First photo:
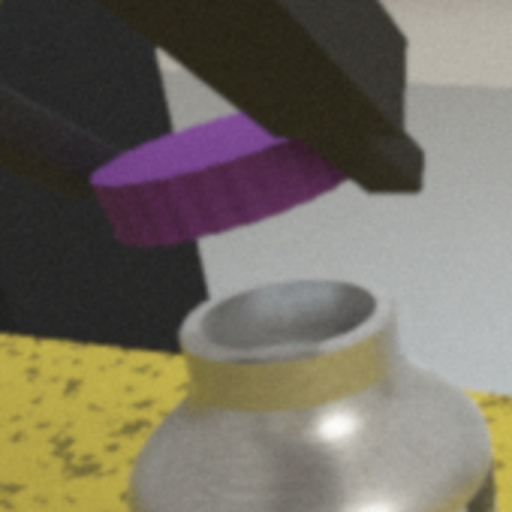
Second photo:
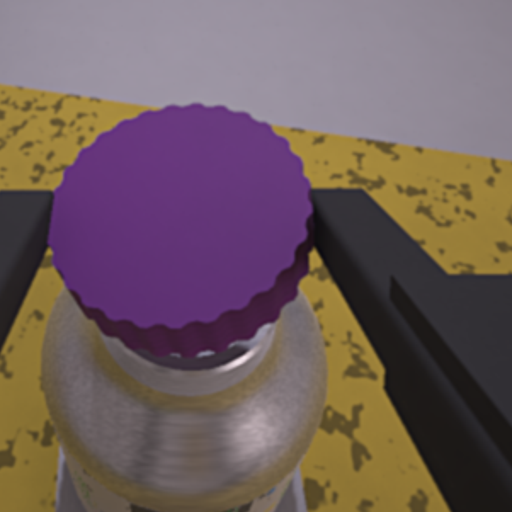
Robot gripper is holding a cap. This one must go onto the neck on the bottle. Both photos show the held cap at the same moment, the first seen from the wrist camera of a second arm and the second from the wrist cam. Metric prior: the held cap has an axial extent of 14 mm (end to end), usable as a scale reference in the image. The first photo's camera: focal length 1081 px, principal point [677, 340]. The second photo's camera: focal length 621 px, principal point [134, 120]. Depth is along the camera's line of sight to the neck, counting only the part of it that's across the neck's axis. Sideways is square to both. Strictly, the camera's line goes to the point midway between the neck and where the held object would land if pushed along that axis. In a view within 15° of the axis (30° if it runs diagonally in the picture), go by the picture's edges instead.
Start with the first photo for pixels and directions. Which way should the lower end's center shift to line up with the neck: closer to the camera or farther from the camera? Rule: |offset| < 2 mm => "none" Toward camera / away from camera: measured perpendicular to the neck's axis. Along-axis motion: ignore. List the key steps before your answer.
The first photo: lower end at [246, 194], neck at [289, 313]
The second photo: lower end at [184, 234], neck at [186, 281]
Let g be the gap along the axis, d the offset away from the first photo's camera, and s the offset to the right in the first photo
s ≈ -4.5 mm
In the first photo it looks 28.4 mm out along the axis: 0.92 g + 0.39 d = 28.4
In the second photo it looks 10.4 mm out along the axis: 0.5 g + 0.76 d + 0.43 s = 10.4
Solving: g = 33.3 mm, d = -5.7 mm
So: farther
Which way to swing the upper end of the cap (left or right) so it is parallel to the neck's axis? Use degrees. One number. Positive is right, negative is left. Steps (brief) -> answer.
Lower end at [246, 194]
10 mm back along its center line: [229, 152]
If it were straight, that would be at [238, 151]
The difference has a component of 9.5 px left
At about 4.75 px/mm, that's 9.5 / 4.75 = 2.0 mm
Its upper end leans asin(2.0 / 10) = 12° that way, so its lower end points right
So: 12
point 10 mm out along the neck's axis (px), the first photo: [282, 275]
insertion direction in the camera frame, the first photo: [0.01, 0.90, 0.44]
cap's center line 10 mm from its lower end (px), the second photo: [176, 209]
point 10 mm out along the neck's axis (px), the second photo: [188, 262]
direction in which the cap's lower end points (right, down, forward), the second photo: [0.24, 0.67, 0.70]
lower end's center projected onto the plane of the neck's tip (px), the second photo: [180, 304]
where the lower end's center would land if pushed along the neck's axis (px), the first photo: [271, 324]
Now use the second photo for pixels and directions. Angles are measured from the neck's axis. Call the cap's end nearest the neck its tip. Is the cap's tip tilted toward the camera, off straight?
No.
